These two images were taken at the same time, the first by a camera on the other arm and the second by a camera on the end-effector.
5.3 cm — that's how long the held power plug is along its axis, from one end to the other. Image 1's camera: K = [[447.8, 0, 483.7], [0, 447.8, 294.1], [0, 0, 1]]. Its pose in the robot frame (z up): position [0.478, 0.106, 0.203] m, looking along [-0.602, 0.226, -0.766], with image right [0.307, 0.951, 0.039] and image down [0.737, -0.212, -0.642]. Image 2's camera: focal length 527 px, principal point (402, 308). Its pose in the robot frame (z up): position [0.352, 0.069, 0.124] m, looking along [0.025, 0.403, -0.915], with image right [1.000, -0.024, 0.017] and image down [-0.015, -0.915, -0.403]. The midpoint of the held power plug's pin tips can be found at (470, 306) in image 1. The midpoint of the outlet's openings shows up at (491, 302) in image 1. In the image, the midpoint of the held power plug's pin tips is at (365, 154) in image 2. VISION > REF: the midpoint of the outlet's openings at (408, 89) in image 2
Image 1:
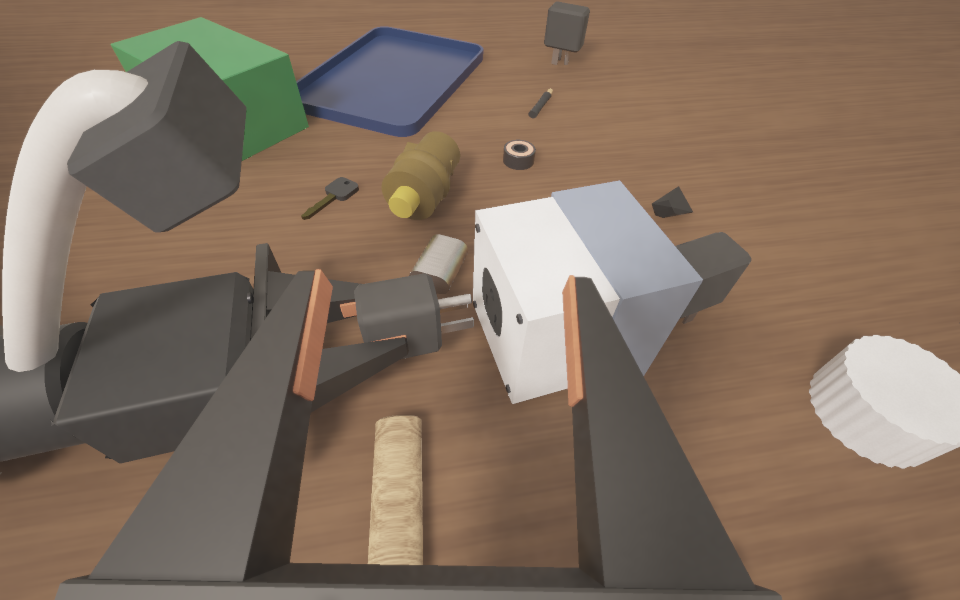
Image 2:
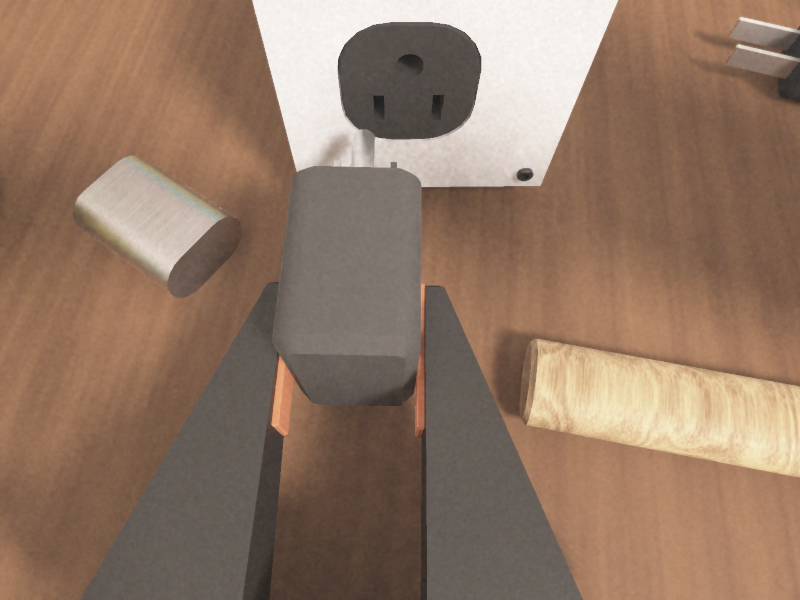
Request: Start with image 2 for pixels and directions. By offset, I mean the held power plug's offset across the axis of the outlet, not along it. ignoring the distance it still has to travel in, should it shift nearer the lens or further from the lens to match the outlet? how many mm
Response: nearer the lens, 11.6 mm
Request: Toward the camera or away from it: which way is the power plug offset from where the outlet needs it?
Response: Away
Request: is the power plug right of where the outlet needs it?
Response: no
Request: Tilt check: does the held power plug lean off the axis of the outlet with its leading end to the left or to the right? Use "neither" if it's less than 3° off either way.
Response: neither
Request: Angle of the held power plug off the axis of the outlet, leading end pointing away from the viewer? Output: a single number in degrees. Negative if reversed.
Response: 0.0
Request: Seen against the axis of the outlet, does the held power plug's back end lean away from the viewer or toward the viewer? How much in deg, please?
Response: 0.0°
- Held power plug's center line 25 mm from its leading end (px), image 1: (420, 315)
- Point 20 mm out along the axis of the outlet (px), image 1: (449, 312)
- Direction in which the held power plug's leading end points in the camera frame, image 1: [0.96, -0.18, 0.20]
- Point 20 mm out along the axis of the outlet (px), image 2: (411, 167)
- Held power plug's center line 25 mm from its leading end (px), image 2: (359, 252)
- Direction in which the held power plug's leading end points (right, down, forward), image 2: [0.02, -0.92, 0.40]
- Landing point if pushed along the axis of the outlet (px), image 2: (365, 129)
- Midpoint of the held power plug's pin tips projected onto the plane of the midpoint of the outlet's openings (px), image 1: (484, 302)
